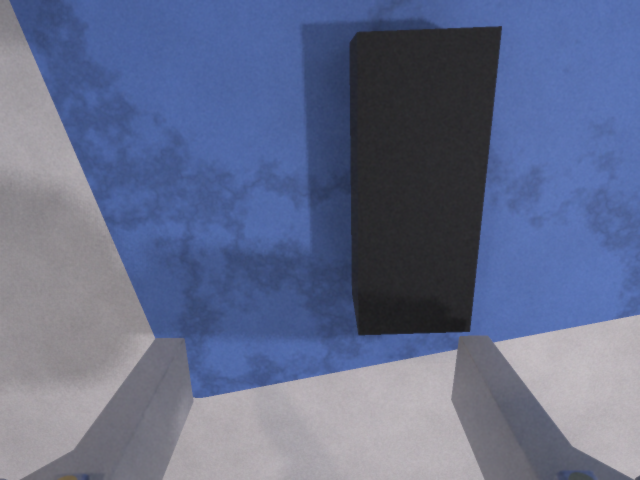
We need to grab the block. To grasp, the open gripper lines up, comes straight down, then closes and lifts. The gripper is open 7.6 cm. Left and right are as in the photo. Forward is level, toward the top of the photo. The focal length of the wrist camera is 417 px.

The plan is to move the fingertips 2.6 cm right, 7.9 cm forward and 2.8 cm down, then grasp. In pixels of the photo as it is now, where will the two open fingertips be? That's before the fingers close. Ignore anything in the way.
(280, 75) and (550, 73)

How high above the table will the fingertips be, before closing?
0.8 cm

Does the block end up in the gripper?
Yes.
